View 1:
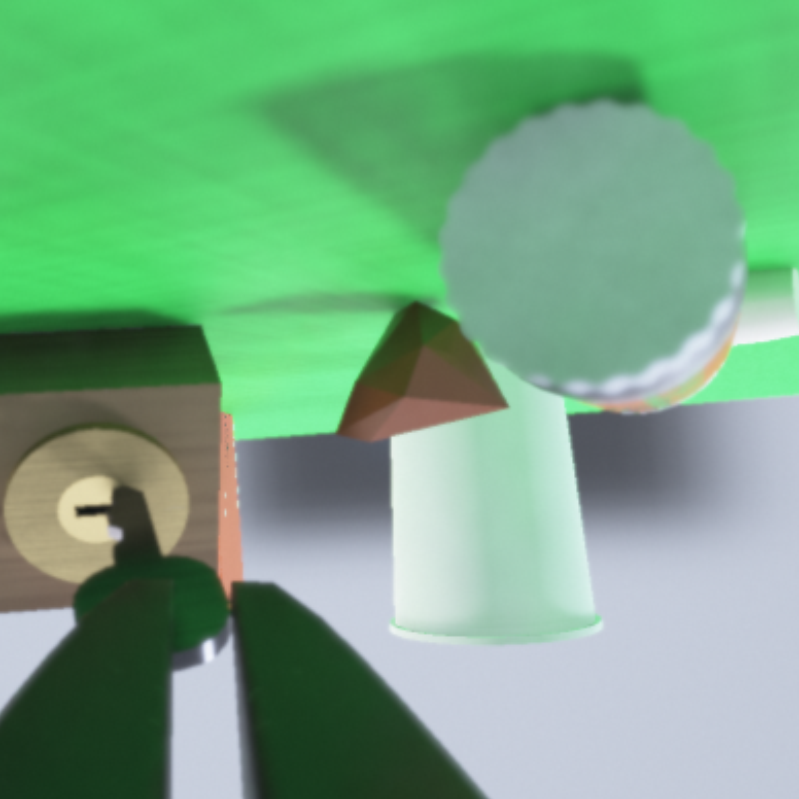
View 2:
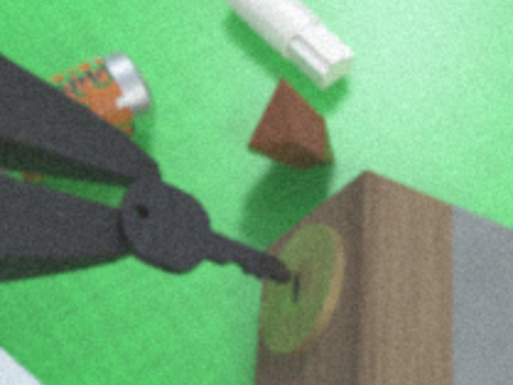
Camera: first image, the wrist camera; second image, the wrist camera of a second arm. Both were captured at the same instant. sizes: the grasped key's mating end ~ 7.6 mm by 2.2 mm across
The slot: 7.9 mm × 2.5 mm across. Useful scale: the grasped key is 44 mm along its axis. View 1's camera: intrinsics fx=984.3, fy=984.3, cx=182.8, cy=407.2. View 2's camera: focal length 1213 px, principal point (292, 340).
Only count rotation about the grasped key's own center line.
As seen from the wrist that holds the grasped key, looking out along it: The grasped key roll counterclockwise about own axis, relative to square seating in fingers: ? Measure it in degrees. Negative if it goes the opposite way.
+6

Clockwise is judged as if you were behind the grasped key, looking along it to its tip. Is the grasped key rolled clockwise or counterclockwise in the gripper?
Counterclockwise

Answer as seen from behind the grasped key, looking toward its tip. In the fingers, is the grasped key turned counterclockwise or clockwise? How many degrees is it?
Counterclockwise, 6°

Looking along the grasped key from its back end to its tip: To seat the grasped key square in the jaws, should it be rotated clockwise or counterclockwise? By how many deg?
Clockwise, 6°
